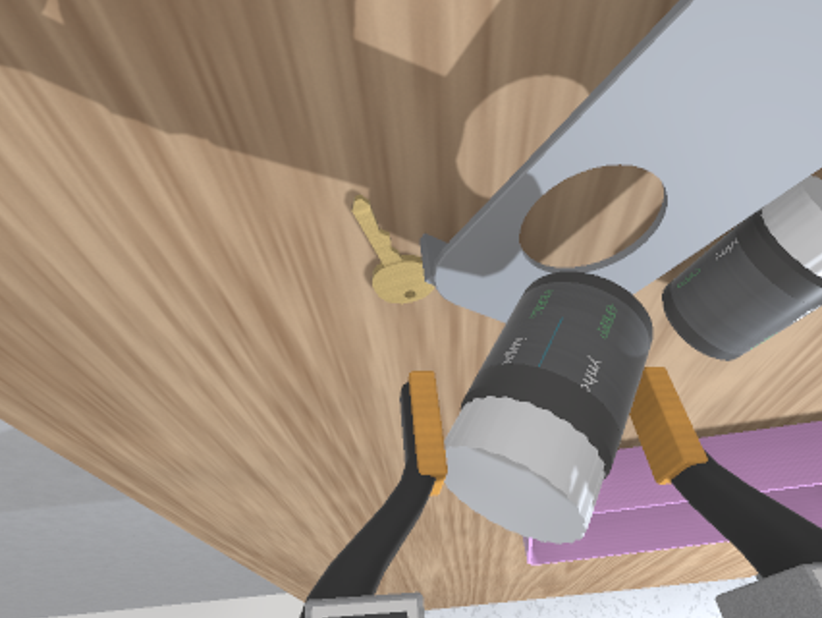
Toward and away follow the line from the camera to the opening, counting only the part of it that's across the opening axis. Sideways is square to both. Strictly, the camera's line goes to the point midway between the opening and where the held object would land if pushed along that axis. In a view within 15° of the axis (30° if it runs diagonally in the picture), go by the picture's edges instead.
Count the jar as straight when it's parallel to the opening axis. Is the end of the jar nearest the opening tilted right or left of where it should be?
right
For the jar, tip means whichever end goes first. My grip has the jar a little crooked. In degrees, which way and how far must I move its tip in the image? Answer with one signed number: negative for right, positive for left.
27.5°
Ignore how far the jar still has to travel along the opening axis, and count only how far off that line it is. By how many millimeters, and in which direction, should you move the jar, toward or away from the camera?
9 mm toward the camera
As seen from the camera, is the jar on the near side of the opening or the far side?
far
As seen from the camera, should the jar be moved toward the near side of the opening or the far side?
near
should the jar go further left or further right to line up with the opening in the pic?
further right
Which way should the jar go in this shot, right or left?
It should go right.
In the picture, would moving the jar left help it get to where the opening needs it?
No
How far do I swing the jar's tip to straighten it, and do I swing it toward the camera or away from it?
20.6°, toward the camera
